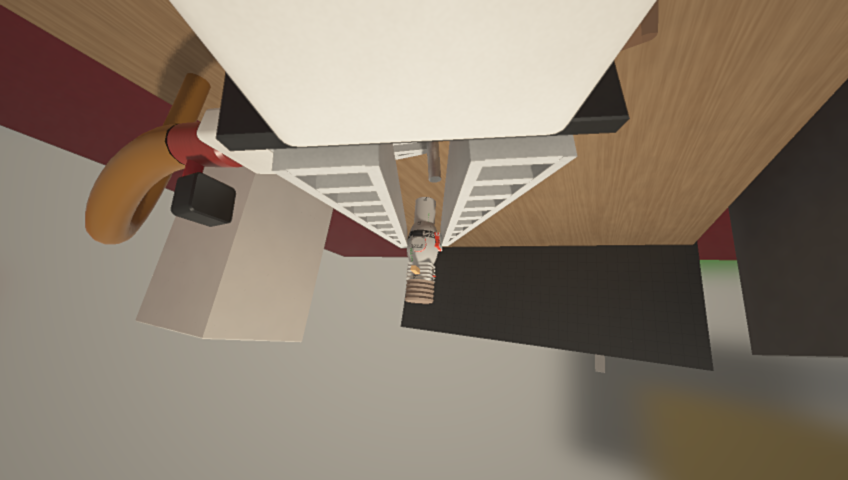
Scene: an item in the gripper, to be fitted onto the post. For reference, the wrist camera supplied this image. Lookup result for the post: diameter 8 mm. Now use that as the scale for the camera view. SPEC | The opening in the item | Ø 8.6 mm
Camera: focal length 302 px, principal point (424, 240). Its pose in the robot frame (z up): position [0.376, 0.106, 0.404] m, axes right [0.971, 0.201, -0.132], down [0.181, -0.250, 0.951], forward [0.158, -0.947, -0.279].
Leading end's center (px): (425, 201)
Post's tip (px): (435, 179)
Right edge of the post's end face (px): (441, 179)
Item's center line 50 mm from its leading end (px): (420, 278)
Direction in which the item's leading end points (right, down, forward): [0.07, -0.95, 0.30]
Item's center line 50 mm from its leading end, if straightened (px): (430, 278)
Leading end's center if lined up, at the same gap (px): (436, 195)
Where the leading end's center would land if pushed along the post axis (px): (424, 185)
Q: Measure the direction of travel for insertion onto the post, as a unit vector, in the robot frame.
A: [-0.17, -0.05, -0.98]
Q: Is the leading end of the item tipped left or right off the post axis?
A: Right
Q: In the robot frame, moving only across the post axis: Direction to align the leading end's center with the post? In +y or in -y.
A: +y
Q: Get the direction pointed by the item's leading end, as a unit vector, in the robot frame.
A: [-0.06, -0.03, -1.00]
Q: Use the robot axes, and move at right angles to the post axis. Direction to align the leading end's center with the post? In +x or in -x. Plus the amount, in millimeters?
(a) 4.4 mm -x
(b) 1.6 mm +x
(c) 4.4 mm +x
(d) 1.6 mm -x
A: c
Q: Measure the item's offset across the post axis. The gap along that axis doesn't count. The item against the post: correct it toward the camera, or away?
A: toward the camera
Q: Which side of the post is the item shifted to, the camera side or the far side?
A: The far side, 7.7 mm.
